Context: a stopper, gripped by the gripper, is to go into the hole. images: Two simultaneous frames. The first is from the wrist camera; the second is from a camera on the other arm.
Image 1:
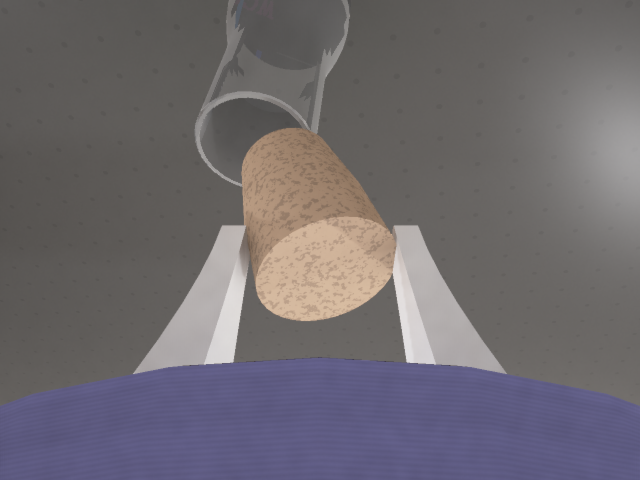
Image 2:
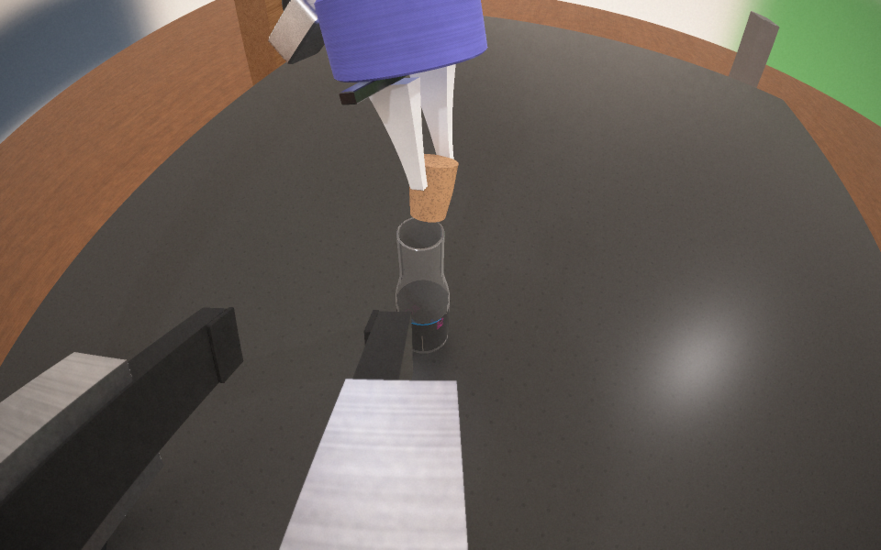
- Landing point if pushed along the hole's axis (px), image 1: [291, 148]
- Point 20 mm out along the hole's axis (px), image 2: [419, 207]
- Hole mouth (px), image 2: [420, 232]
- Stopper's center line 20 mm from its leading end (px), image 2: [431, 183]
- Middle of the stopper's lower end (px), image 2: [427, 214]
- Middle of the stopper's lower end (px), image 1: [287, 168]
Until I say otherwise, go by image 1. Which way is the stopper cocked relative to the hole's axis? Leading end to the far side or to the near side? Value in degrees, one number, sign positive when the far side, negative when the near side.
8
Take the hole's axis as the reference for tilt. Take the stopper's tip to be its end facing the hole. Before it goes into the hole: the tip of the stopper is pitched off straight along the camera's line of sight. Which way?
Away from the lens
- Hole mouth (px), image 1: [254, 145]
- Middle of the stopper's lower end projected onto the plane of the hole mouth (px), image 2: [428, 223]
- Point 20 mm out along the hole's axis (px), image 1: [238, 203]
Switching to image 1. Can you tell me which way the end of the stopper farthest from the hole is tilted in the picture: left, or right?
Right
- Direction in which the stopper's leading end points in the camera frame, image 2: [-0.12, 0.85, 0.52]
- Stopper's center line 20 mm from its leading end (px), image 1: [309, 224]
